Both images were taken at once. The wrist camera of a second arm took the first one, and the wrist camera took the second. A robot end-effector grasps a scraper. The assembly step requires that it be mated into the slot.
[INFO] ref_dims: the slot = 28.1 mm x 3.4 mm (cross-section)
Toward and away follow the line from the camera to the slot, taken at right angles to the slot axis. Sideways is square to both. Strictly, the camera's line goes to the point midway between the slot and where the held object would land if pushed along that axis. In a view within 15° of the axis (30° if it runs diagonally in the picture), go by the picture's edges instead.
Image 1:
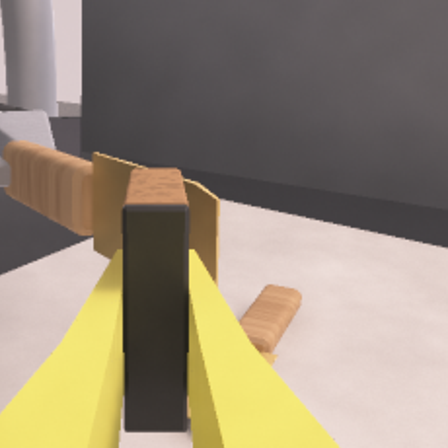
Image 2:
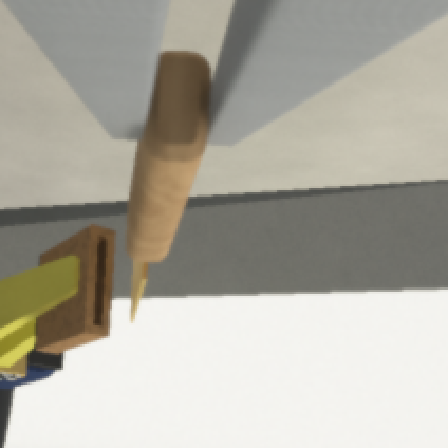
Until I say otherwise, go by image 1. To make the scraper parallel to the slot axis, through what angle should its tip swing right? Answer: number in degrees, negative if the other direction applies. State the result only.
-29

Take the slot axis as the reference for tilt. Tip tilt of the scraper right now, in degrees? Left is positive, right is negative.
-29°

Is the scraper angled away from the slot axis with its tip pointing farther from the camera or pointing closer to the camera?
Farther

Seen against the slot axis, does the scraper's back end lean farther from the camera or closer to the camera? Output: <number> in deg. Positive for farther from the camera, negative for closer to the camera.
-7

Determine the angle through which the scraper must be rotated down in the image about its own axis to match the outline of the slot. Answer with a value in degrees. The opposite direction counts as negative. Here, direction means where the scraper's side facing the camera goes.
0

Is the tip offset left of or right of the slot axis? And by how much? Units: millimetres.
11.8 mm right
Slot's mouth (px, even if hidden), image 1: (155, 256)
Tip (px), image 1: (217, 255)
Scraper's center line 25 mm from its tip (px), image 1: (154, 228)
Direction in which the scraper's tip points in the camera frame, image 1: [0.49, 0.17, -0.86]
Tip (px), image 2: (132, 288)
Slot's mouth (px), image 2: (100, 281)
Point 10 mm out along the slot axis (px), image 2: (116, 273)
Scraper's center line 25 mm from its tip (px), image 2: (138, 265)
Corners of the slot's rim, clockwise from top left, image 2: (98, 235), (107, 237), (102, 326), (93, 324)
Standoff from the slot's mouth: 0.5 mm
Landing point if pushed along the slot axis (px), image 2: (131, 288)
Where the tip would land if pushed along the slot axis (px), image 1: (217, 256)

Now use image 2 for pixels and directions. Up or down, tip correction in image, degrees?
Up 13°

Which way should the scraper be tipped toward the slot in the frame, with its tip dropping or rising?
rising

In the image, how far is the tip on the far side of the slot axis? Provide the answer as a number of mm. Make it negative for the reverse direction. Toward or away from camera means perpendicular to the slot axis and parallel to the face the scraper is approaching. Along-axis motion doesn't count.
10.3

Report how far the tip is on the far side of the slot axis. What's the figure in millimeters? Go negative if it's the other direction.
10.3
